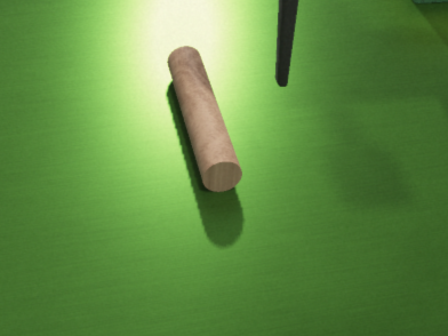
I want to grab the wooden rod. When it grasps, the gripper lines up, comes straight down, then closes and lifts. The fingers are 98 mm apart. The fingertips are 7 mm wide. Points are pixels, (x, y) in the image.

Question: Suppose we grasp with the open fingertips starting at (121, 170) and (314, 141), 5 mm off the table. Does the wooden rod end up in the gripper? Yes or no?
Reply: Yes
